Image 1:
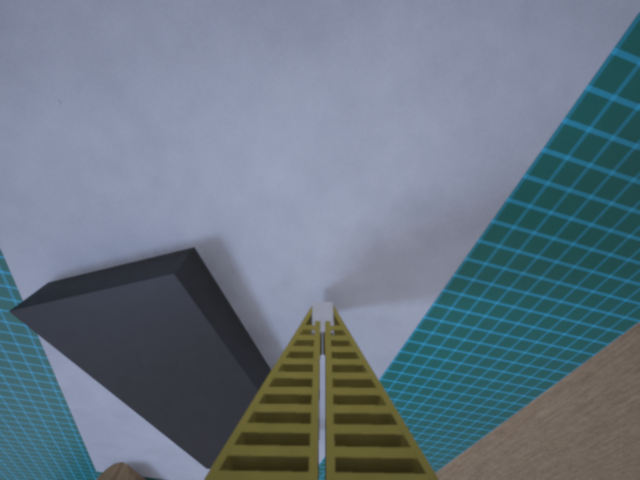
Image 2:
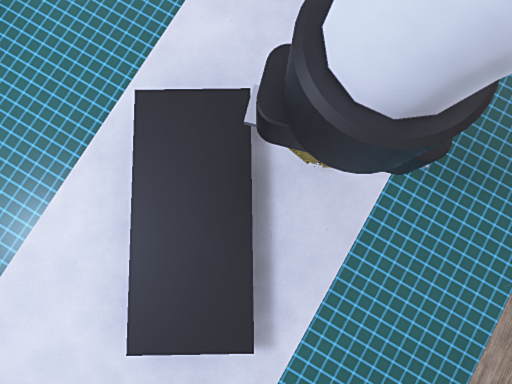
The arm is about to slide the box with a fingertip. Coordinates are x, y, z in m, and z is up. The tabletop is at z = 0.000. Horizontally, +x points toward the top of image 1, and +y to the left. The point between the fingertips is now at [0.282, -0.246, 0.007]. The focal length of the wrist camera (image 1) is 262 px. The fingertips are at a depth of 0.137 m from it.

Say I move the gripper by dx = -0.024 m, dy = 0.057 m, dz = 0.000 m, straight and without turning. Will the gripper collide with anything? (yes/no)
yes
